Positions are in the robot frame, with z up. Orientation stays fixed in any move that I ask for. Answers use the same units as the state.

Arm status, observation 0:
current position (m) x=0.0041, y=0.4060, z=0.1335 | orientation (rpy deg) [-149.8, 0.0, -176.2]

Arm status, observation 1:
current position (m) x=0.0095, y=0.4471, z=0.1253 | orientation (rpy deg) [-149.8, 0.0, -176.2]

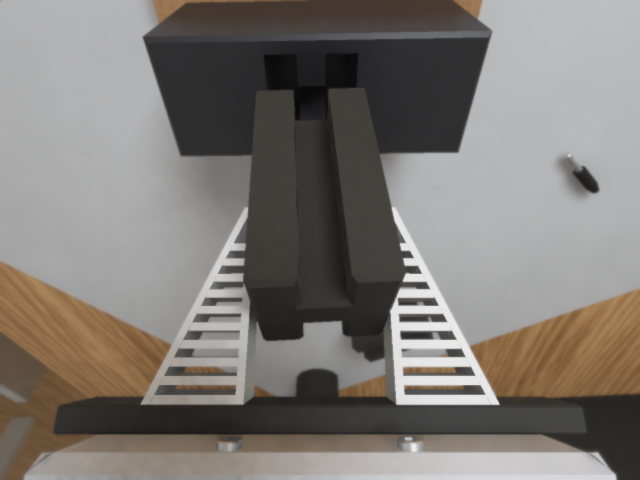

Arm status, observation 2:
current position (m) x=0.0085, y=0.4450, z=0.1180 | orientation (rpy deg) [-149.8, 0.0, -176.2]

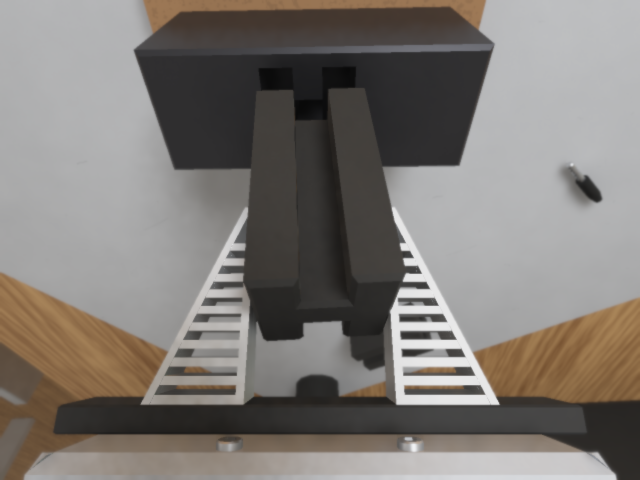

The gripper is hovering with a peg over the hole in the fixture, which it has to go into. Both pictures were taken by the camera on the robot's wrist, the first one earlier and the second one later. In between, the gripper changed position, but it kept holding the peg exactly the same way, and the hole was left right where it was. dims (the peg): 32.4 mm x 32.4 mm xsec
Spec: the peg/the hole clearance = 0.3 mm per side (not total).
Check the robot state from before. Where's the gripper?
x=0.0085, y=0.4450, z=0.1180
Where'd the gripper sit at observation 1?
x=0.0095, y=0.4471, z=0.1253
